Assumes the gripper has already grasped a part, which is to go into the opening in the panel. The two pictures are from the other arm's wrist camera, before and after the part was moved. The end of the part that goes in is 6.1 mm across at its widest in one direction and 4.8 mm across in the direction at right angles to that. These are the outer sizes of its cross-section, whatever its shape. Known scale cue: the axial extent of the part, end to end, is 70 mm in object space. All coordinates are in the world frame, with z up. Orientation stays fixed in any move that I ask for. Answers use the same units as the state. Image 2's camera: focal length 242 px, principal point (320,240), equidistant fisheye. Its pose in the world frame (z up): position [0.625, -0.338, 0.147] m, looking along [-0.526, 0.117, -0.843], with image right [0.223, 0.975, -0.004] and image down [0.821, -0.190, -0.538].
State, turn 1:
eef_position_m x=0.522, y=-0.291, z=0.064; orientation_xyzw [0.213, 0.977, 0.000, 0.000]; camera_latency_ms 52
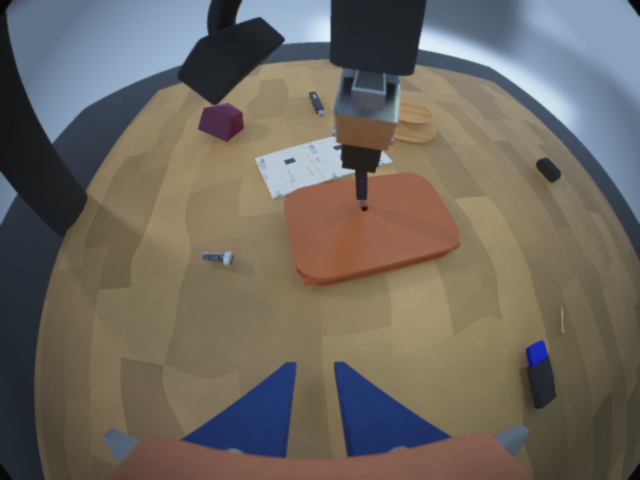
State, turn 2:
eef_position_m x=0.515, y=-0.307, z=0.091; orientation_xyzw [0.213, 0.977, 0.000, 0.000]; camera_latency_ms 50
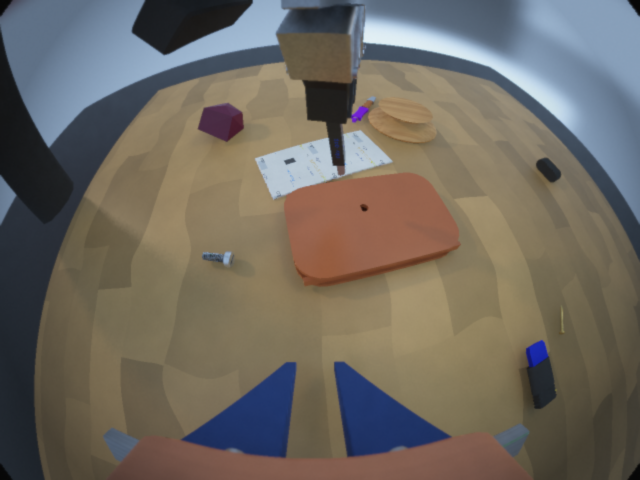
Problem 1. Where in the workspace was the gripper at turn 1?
x=0.522, y=-0.291, z=0.064
